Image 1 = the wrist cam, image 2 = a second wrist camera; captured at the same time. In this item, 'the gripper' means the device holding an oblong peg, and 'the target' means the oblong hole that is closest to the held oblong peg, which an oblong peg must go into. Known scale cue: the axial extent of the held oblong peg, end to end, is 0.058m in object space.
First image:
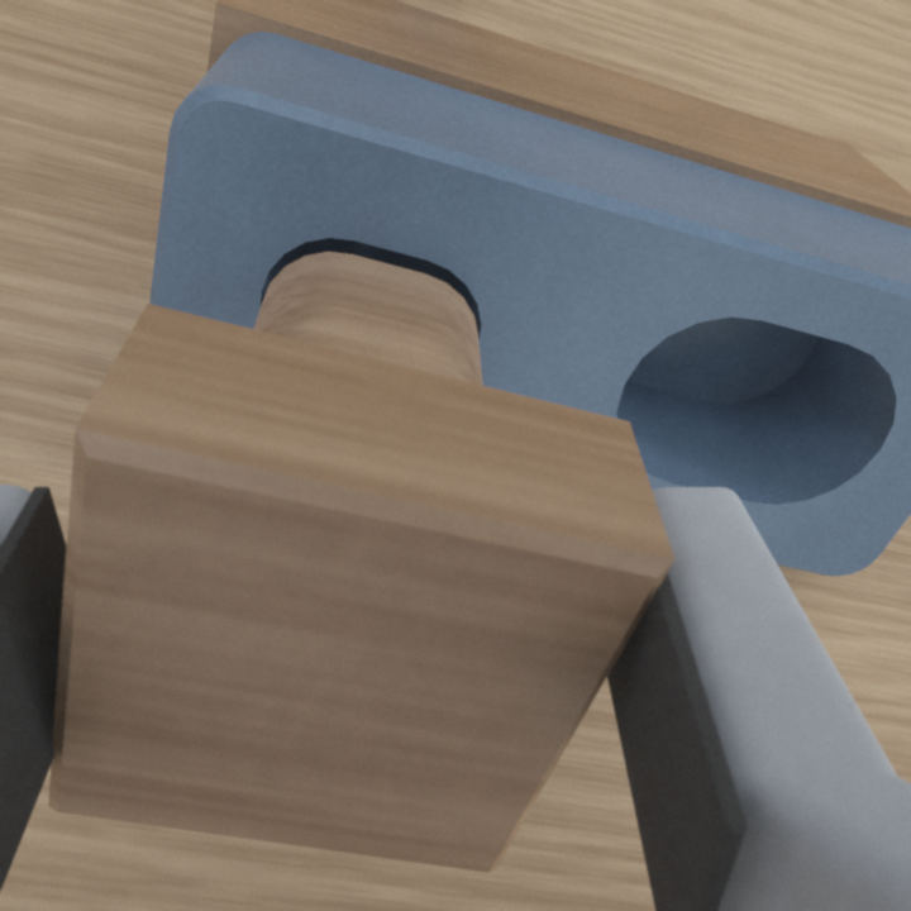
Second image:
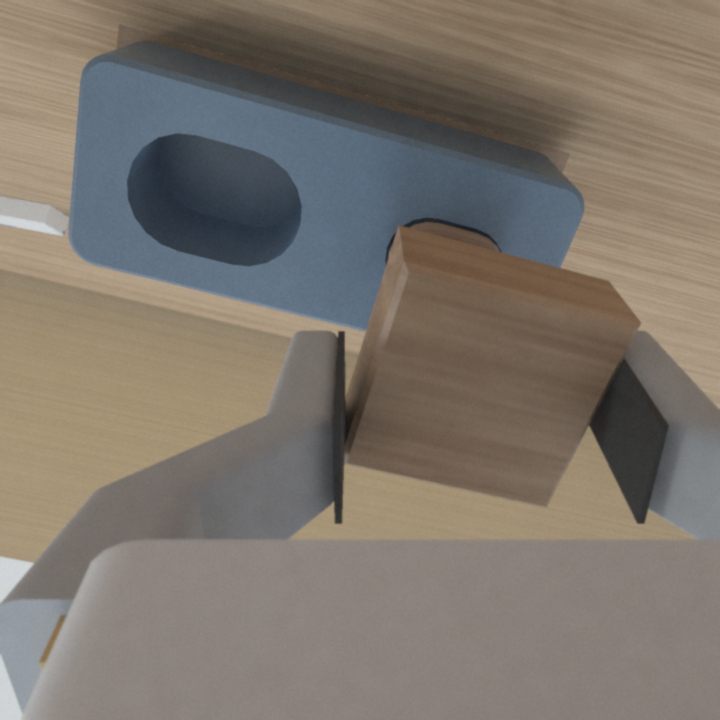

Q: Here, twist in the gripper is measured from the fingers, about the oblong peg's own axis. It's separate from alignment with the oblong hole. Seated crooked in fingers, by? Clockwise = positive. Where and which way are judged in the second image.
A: +15°
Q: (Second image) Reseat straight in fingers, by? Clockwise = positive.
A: -15°
